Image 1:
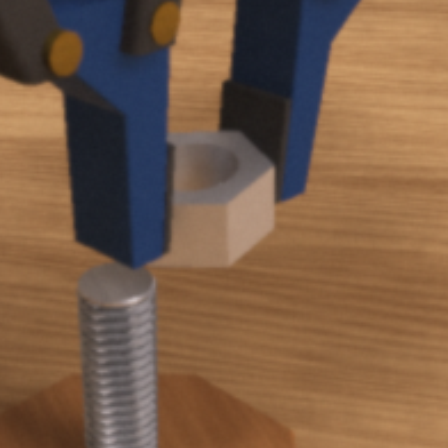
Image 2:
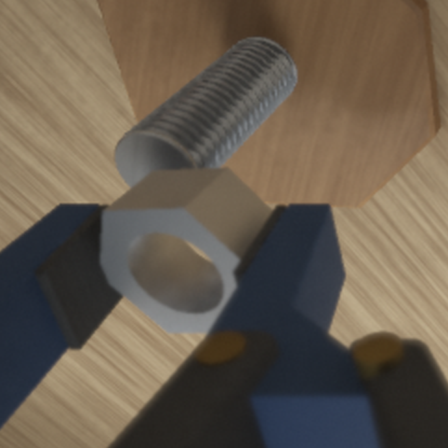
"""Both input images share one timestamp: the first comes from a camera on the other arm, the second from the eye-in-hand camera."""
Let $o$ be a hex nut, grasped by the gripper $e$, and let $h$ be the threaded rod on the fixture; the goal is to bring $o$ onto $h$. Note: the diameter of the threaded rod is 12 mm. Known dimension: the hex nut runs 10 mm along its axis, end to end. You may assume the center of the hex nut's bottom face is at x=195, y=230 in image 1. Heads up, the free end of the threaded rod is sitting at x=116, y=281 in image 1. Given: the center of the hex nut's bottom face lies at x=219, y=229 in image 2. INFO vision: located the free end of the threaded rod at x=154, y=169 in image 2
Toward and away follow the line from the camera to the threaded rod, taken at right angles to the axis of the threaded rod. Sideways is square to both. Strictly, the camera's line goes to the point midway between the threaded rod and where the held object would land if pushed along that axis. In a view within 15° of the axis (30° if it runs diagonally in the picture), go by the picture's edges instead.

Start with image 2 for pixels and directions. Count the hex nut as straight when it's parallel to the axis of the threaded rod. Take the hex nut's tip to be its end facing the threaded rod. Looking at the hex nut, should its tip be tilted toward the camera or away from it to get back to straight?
away
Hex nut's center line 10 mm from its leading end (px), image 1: x=192, y=167
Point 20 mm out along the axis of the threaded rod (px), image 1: x=112, y=152
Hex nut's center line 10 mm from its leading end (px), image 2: x=176, y=273
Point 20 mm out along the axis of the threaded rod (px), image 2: x=65, y=251
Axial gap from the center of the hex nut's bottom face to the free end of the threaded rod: 6.0 mm
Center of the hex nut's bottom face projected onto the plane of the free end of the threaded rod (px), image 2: x=239, y=206
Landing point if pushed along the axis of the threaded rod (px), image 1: x=194, y=266

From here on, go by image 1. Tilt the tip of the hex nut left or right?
Left

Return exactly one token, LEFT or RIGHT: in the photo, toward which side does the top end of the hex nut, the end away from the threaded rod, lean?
LEFT
